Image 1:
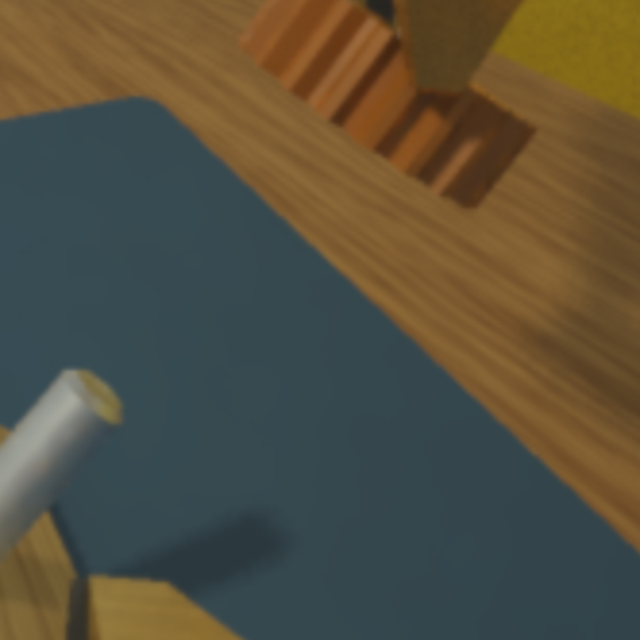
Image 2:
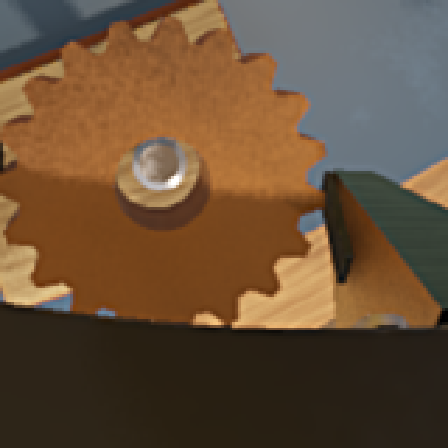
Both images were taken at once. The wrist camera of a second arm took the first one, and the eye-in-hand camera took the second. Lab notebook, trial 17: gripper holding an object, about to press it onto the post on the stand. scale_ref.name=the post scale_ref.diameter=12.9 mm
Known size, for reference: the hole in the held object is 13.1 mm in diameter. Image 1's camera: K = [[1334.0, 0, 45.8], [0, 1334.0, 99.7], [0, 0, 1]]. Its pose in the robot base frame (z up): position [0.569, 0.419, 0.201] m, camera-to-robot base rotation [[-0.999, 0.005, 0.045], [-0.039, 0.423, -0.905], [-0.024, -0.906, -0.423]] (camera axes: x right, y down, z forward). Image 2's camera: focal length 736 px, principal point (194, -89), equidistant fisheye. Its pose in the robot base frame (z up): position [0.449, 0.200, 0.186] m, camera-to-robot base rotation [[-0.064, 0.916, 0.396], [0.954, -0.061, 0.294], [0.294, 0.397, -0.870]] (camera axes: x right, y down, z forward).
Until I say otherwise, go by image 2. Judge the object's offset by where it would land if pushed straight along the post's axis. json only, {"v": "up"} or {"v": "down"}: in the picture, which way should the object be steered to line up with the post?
{"v": "down"}

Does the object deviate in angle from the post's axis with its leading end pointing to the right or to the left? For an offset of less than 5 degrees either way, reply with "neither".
neither

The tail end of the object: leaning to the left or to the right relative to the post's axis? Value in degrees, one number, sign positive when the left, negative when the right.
-3.9

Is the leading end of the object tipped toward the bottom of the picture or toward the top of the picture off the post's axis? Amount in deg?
5.2 degrees up
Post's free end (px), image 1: (99, 389)
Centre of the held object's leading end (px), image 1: (354, 122)
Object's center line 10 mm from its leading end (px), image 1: (392, 72)
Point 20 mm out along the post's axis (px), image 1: (176, 299)
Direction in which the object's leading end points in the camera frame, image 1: [-0.55, 0.81, 0.21]
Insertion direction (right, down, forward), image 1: [-0.63, 0.77, 0.13]
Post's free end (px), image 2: (159, 164)
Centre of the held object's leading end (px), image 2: (156, 167)
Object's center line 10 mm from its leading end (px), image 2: (160, 177)
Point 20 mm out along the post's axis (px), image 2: (158, 169)
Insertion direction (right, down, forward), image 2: [-0.04, 0.28, 0.96]
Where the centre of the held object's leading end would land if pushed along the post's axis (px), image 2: (159, 150)
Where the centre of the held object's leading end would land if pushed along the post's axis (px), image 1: (114, 401)
